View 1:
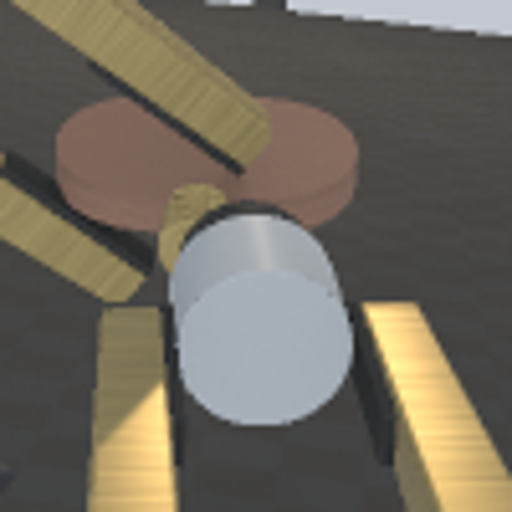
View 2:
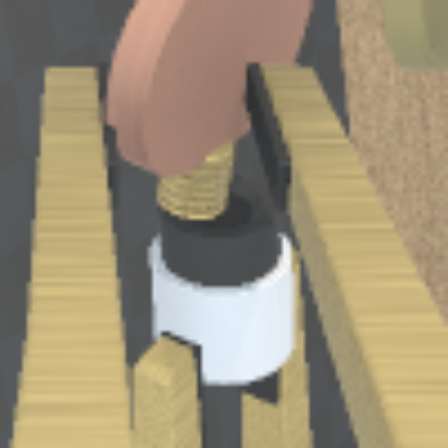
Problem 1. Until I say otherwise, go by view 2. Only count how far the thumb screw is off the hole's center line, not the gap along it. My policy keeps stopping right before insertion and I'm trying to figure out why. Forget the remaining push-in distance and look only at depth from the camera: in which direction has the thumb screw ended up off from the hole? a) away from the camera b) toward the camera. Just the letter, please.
b
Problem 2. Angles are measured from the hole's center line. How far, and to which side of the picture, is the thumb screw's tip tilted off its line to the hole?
10° to the left
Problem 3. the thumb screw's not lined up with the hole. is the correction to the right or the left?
to the right
